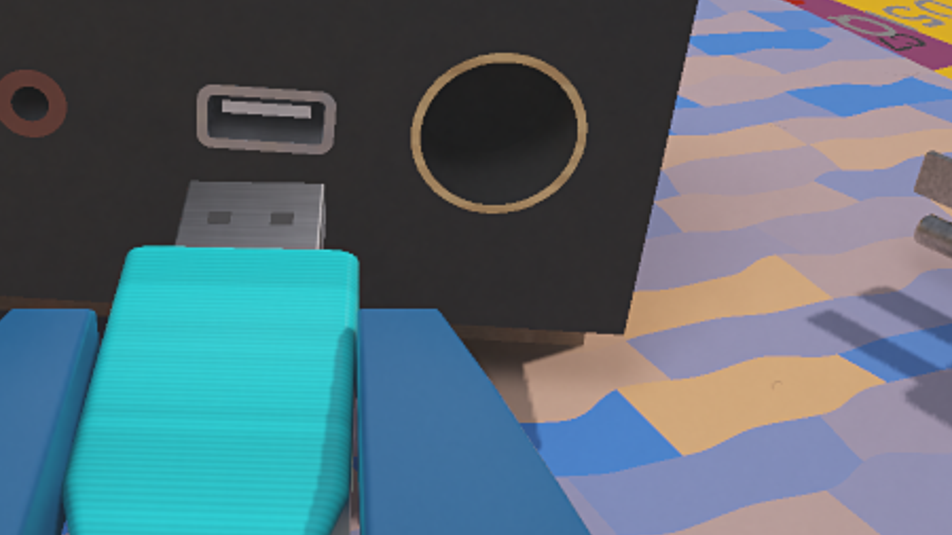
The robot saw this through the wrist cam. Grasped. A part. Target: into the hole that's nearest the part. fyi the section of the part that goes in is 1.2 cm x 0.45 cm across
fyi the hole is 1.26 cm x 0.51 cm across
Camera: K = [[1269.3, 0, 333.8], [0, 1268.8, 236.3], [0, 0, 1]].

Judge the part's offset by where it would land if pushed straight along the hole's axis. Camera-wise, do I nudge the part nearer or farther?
farther
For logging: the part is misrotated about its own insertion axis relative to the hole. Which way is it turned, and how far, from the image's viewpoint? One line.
counterclockwise 4 degrees
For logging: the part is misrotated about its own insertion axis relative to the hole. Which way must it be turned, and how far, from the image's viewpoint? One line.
clockwise 4 degrees
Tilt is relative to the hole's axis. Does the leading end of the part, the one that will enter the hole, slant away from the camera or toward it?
toward
